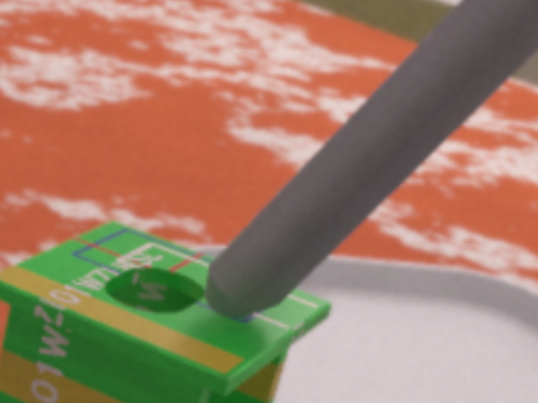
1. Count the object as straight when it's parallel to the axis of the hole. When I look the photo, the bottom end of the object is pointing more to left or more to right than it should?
left
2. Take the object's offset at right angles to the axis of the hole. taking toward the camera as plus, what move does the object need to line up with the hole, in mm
-2.6 mm
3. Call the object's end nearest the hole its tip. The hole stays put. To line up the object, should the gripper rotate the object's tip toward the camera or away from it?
Rotate the tip 8° toward the camera.
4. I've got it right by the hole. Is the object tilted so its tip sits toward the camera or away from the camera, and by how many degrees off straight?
Tip away from the camera, 8°
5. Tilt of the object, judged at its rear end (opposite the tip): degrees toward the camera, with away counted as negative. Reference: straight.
8°
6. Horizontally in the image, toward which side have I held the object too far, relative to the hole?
The right.
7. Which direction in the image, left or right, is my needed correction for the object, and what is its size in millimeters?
Left, 9.5 mm
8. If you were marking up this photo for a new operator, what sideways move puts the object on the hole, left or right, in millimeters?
Left, 9.5 mm
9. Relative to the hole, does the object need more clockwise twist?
No.
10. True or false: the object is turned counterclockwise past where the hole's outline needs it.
False
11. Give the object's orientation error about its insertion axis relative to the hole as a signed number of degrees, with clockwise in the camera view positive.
18°
